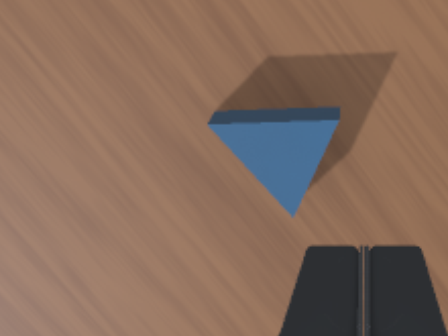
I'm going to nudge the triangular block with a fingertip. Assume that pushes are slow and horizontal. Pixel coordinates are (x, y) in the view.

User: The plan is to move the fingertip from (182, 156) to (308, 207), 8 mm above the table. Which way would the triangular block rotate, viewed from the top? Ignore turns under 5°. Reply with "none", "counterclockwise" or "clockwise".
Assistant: counterclockwise
